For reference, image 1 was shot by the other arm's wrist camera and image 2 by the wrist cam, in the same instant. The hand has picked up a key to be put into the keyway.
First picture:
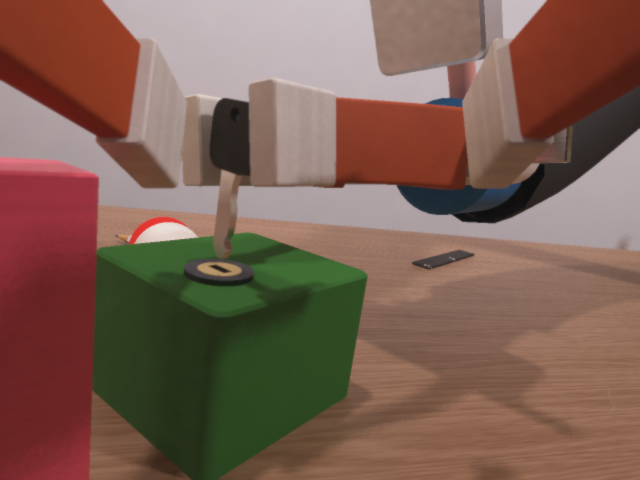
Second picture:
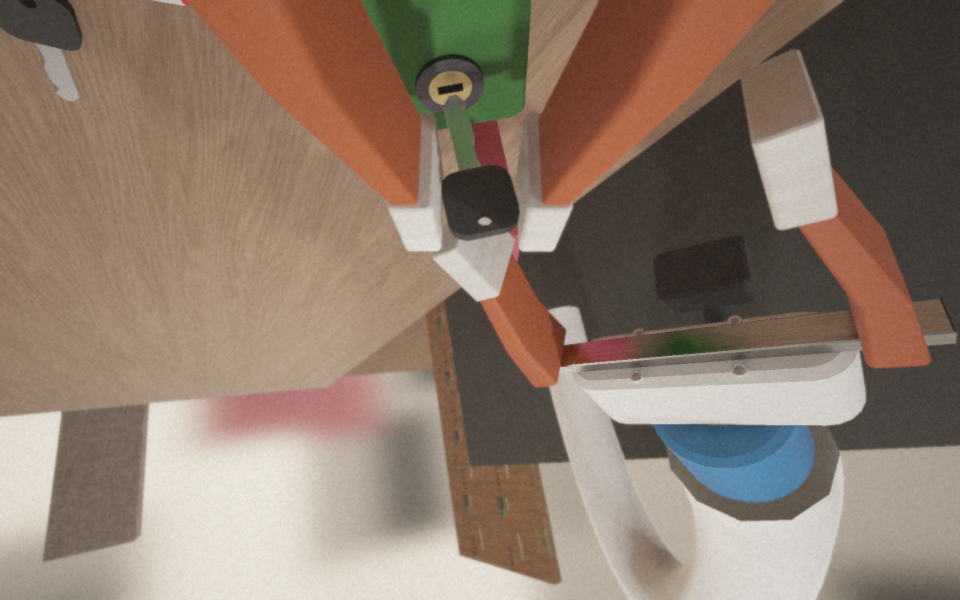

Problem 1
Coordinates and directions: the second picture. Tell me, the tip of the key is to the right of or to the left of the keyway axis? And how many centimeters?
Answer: right, 0.03 cm
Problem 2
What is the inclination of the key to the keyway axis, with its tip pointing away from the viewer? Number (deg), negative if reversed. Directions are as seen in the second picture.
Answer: -1
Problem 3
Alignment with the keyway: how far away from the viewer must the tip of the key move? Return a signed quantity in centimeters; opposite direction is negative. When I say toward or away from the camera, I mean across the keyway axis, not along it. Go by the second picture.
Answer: 0.02
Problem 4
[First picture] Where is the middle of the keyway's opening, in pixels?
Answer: (219, 268)
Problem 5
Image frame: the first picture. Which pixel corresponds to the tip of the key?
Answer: (221, 257)
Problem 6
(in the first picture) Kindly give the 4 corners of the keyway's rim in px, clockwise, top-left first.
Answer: (207, 266), (215, 264), (232, 271), (224, 273)
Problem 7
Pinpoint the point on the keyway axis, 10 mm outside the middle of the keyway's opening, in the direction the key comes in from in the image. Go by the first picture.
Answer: (222, 236)
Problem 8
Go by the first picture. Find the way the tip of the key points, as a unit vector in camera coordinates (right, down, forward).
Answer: [-0.18, 0.95, 0.26]
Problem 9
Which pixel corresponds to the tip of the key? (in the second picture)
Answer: (453, 98)
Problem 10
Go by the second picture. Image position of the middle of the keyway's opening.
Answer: (450, 88)
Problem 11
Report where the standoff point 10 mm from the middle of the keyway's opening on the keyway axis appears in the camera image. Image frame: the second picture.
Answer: (455, 116)
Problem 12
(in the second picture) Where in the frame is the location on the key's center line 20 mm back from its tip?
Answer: (467, 154)
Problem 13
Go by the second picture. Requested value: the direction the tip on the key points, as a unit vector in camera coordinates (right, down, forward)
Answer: [-0.22, -0.93, 0.28]
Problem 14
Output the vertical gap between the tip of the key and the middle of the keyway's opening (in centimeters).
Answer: 0.37 cm
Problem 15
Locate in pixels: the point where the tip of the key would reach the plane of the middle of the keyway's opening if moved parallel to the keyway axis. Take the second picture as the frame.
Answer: (451, 88)
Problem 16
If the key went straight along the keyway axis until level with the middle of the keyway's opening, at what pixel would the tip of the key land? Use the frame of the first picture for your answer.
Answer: (220, 269)
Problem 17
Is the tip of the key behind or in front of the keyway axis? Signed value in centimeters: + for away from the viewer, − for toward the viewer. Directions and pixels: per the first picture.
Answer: -0.01
